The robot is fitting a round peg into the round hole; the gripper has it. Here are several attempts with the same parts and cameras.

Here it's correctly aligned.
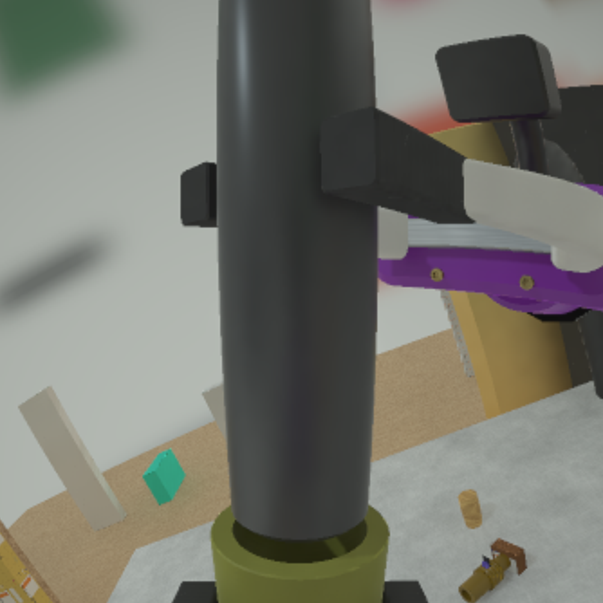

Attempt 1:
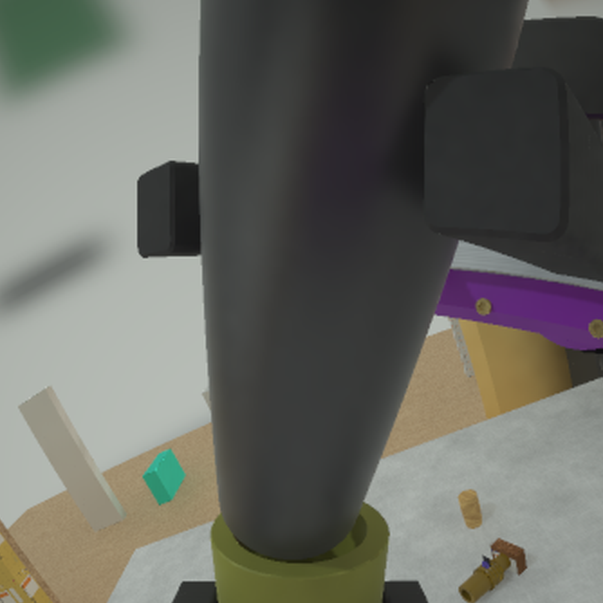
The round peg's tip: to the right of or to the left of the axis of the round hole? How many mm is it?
2.4 mm left

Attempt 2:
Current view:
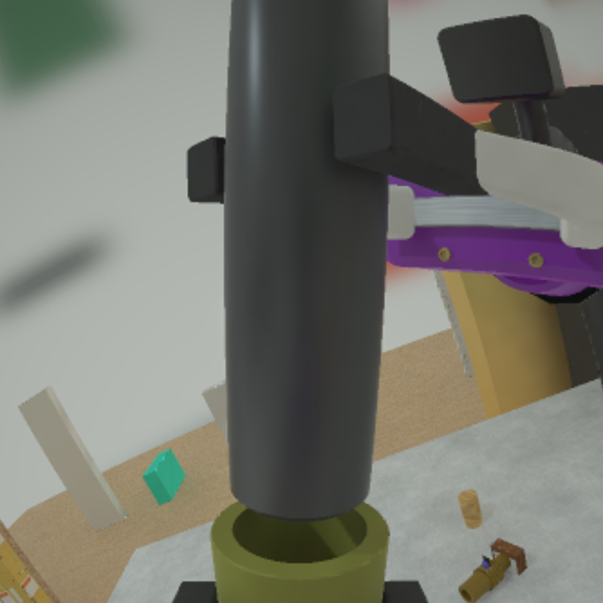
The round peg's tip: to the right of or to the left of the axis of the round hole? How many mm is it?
0.0 mm

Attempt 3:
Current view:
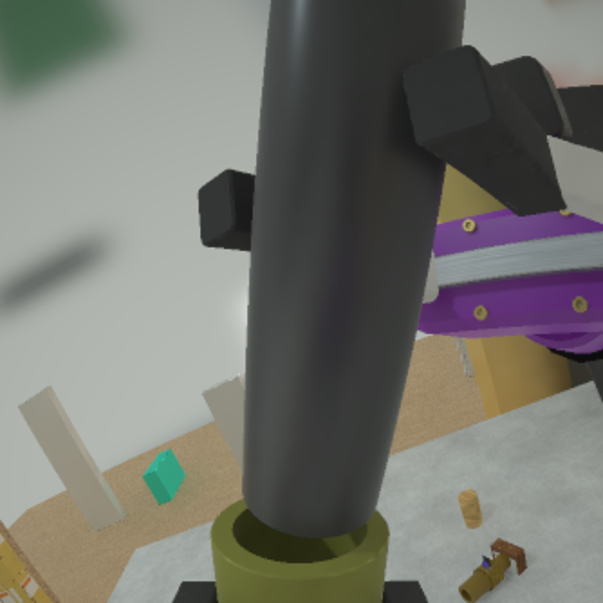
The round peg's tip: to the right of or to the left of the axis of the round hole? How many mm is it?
2.2 mm right

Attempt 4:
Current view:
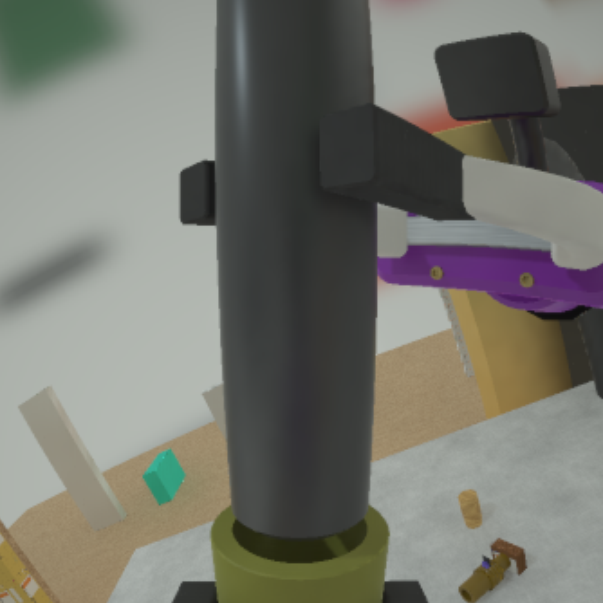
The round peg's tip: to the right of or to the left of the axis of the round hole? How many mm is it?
0.1 mm right

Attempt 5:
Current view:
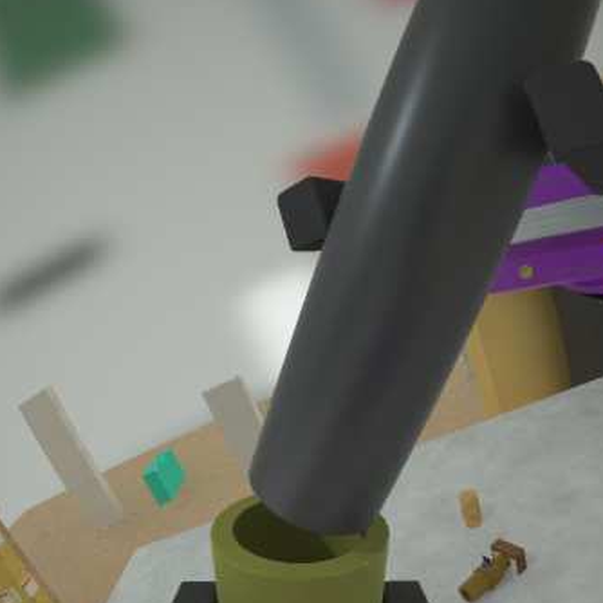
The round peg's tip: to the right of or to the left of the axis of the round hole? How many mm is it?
2.8 mm right

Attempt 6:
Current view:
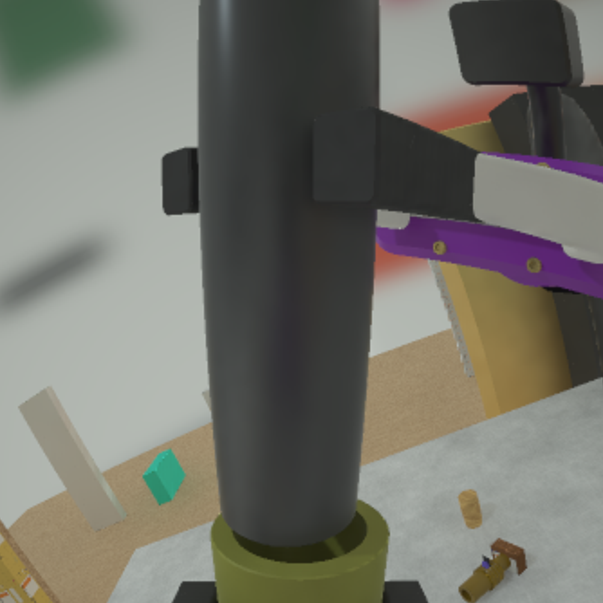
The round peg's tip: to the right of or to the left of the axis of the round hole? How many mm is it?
2.6 mm left

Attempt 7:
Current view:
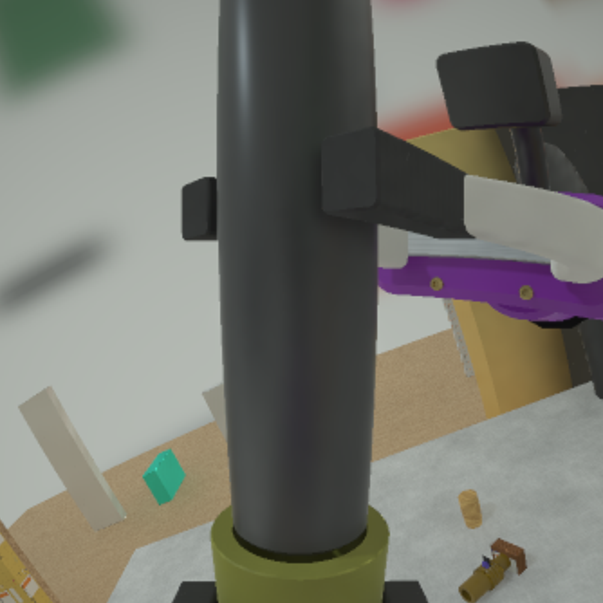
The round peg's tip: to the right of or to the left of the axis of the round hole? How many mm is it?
0.1 mm right
